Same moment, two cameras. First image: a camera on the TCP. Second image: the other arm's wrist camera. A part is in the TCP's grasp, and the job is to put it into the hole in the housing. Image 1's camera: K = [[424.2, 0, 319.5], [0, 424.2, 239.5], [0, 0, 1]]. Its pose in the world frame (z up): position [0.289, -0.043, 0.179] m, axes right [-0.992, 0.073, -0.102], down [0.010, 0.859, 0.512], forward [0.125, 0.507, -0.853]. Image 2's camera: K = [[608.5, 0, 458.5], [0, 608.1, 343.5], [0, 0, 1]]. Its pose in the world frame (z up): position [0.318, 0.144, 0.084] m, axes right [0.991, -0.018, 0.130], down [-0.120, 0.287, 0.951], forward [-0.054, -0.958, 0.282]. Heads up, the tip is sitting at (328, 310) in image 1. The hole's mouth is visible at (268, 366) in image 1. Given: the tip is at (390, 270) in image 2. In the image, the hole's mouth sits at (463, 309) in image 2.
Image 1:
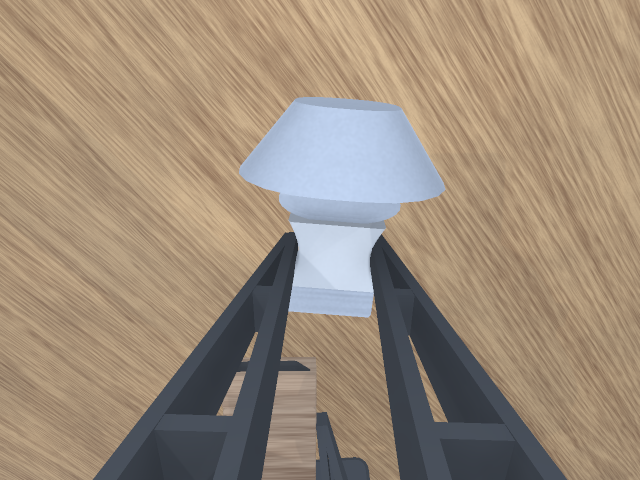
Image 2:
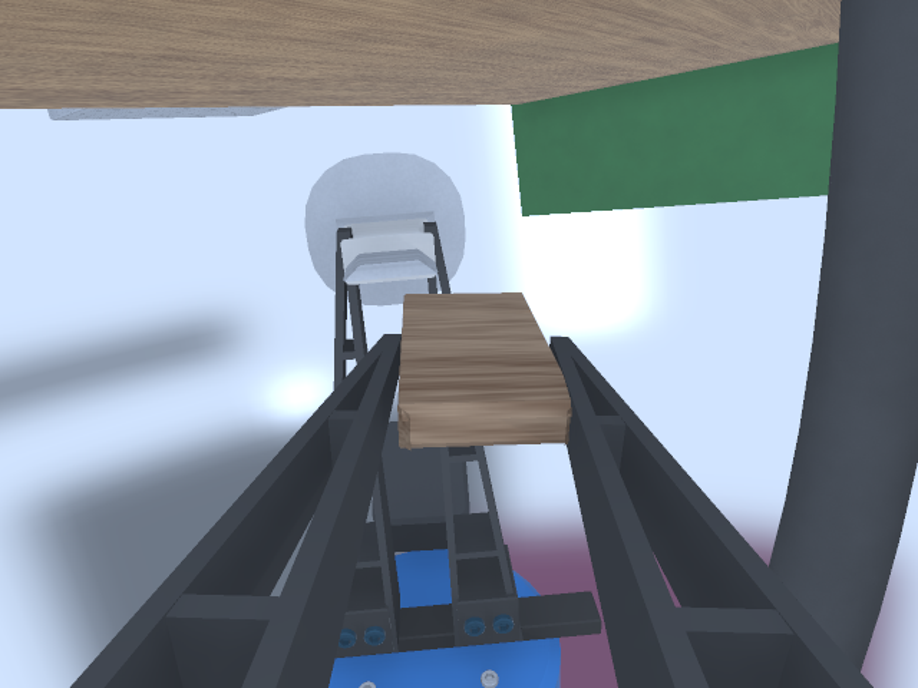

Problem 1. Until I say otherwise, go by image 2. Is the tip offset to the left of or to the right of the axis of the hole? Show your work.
Tip at (390, 270), hole at (463, 309)
Gap along the axis ≈ 12.6 mm
Pushed straight in, it lands at (387, 289)
Its miss has a component of 74.7 px to the left
Scale that way ≈ 5.38 px/mm
Offset = 74.7 / 5.38 = 13.9 mm
So: Left
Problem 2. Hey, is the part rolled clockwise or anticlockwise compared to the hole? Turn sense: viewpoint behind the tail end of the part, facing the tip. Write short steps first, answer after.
Across its tip, its midline runs from (345, 274) to (434, 266)
Matched to the hole, that would run from (345, 271) to (434, 269)
So it's rolled about 3° clockwise
So: Clockwise
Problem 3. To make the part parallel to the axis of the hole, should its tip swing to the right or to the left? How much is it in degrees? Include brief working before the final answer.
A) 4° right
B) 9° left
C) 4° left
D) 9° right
Tip at (390, 270)
30 mm back along its center line: (387, 235)
If it were straight, that would be at (395, 235)
The difference has a component of 7.8 px to the left
At about 4.05 px/mm, that's 7.8 / 4.05 = 1.9 mm
Its tail end leans asin(1.9 / 30) = 4° that way, so its tip points to the right
So: C
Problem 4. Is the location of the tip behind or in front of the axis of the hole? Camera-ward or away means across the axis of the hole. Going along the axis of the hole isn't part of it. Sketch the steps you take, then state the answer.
Image 2: tip at (390, 270), hole at (463, 309)
Image 1: tip at (328, 310), hole at (268, 366)
Let g be the gap along the axis, d the offset away from image 2's camera, and s the offset to the right in image 2
s ≈ -13.9 mm
In image 2 it looks 10.8 mm out along the axis: 0.35 g - 0.92 d - 0.16 s = 10.8
In image 1 it looks 11.2 mm out along the axis: 0.77 g - 0.63 d + 0.09 s = 11.2
Solving: g = 12.4 mm, d = -4.6 mm
So: In front
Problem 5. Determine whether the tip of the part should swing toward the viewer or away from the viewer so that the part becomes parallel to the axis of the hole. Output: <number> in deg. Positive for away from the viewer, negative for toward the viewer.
0
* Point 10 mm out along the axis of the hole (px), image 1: (266, 330)
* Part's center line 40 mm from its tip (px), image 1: (344, 136)
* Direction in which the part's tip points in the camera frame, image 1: [-0.07, 0.91, 0.40]
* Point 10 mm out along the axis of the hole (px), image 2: (460, 292)
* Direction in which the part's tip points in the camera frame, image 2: [0.13, 0.40, -0.91]
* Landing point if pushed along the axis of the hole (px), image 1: (327, 354)
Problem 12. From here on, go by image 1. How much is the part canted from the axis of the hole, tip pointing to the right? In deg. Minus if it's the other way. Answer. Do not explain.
-4
